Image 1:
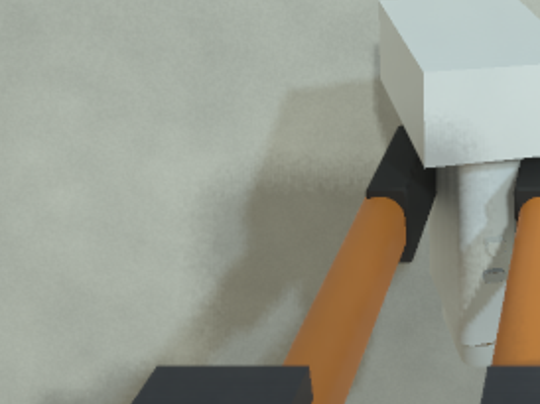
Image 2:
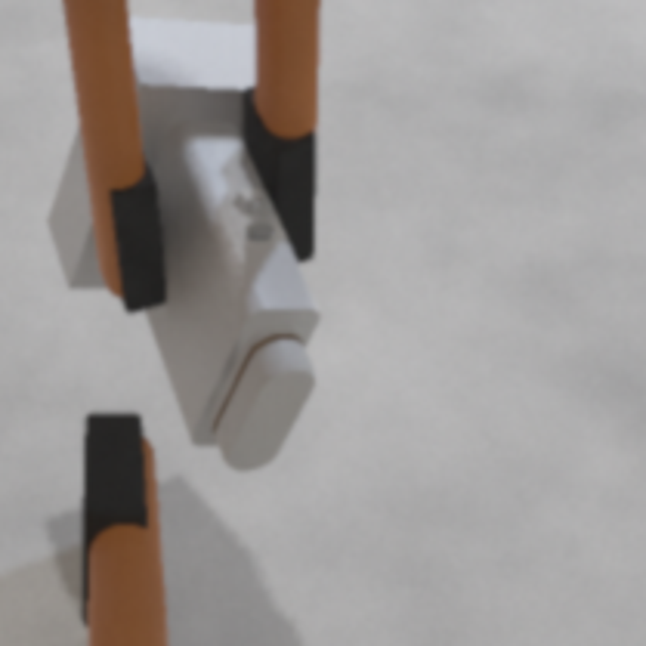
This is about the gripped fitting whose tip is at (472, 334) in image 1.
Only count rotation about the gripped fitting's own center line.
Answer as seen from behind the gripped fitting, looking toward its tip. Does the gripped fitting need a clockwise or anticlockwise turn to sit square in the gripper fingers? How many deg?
Clockwise, 21°
